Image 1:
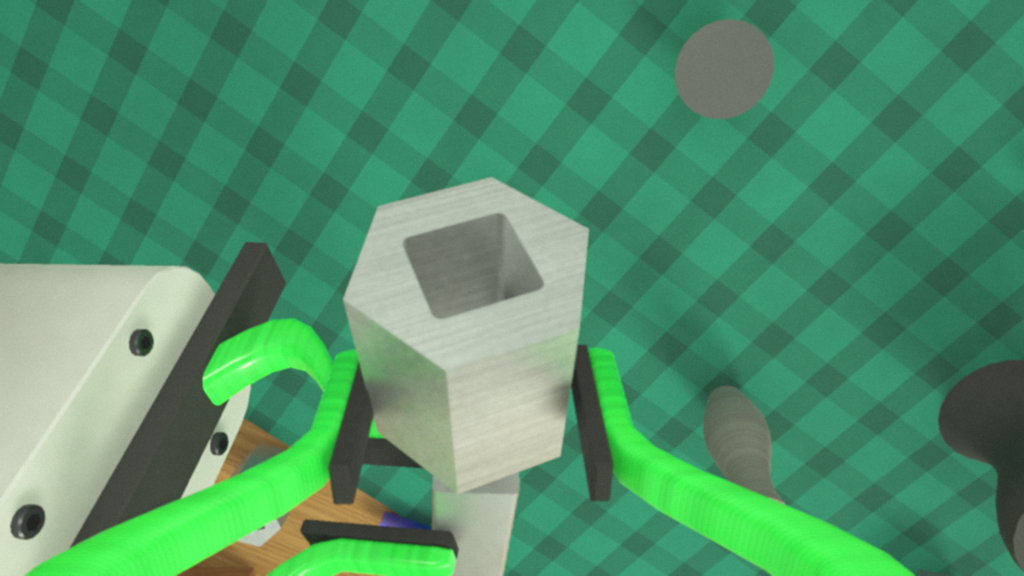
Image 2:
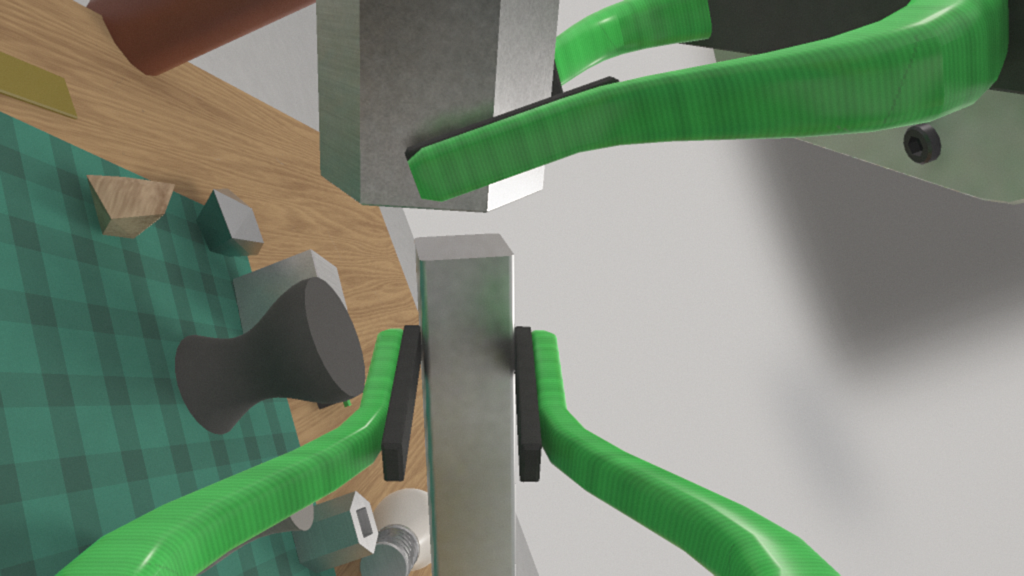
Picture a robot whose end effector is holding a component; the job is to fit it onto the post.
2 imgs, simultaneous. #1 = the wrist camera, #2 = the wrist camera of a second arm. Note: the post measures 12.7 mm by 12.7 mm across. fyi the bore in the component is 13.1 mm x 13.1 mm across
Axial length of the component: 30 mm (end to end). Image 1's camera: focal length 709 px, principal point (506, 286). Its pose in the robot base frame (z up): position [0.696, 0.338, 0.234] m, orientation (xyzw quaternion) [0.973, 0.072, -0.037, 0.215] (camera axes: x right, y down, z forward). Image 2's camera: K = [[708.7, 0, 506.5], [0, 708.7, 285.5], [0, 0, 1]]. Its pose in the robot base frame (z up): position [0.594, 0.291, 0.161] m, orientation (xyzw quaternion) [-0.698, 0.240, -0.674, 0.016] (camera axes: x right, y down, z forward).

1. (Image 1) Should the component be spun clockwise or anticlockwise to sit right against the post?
clockwise
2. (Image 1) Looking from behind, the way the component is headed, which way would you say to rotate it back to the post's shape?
Clockwise.
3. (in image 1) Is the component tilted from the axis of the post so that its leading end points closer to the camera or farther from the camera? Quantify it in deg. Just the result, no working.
4° farther
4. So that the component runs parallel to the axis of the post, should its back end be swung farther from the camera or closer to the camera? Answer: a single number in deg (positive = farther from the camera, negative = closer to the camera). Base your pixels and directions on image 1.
4
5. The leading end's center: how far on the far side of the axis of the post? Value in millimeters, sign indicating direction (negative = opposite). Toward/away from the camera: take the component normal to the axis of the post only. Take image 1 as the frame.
3.8
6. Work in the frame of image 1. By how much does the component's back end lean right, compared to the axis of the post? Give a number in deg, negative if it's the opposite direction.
-4
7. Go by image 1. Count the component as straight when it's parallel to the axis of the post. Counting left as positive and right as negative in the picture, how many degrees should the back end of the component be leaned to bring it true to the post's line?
-4°
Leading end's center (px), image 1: (476, 399)
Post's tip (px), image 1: (476, 454)
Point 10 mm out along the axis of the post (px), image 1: (480, 417)
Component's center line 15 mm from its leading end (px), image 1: (474, 338)
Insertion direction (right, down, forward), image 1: [-0.08, 0.70, 0.71]
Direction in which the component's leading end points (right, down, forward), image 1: [-0.01, 0.65, 0.76]
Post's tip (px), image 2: (462, 246)
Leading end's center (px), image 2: (432, 184)
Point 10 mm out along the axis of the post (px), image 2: (460, 174)
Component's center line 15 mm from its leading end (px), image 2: (435, 68)
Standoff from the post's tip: 9.0 mm
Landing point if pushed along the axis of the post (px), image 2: (434, 248)
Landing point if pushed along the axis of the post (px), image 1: (473, 432)
